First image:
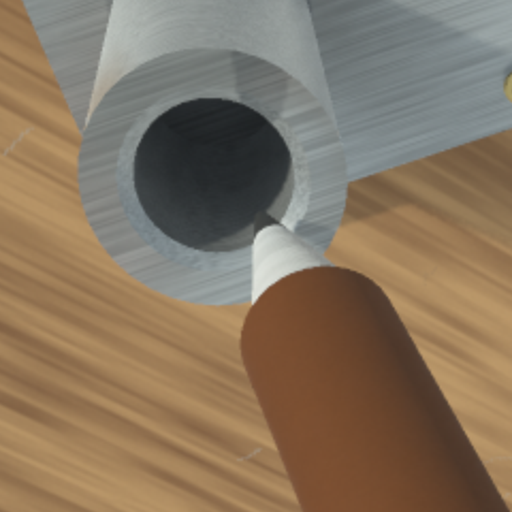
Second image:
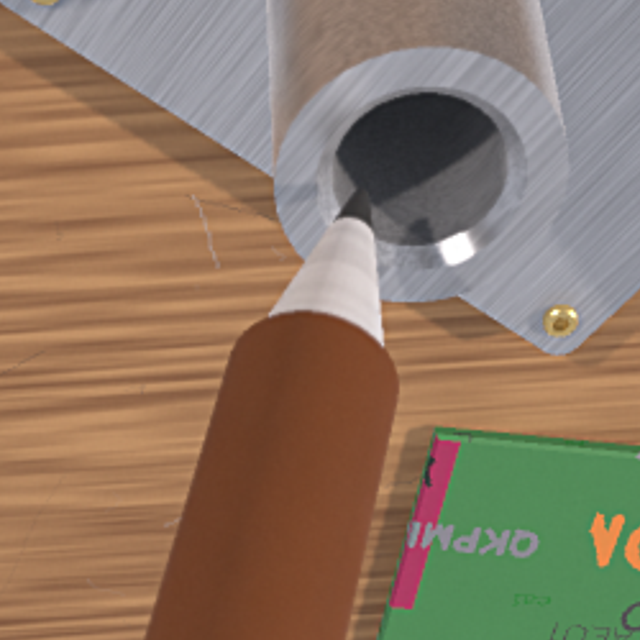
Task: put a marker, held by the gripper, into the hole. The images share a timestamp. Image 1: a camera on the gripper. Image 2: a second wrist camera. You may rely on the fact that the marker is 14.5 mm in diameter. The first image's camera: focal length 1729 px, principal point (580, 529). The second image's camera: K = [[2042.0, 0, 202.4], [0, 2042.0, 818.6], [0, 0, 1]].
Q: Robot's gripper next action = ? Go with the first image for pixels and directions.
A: Tilt the marker's tail end 10° left and 7° towards the camera, pivoting on its leading end. Shift the marker 4.5 mm left and 3.3 mm towards the camera. Then push it straight in.
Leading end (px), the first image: (261, 217)
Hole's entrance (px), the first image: (214, 181)
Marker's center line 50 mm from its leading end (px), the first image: (386, 476)
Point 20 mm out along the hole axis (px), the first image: (215, 245)
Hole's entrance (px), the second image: (420, 181)
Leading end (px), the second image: (361, 195)
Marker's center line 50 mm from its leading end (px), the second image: (261, 580)
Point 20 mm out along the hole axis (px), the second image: (436, 319)
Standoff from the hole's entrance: 2.0 mm
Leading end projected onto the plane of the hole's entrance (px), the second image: (360, 181)
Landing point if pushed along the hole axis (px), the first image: (261, 211)
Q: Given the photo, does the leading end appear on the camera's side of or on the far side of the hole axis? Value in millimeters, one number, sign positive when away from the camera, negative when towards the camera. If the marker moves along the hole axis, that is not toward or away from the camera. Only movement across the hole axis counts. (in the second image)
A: -0.9
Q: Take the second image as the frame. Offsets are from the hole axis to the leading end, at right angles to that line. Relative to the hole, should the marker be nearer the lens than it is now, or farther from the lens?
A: Farther
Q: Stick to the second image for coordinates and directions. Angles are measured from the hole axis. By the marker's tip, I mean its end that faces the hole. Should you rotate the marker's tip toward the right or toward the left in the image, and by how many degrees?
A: Toward the left, 11°
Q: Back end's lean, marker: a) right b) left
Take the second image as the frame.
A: b
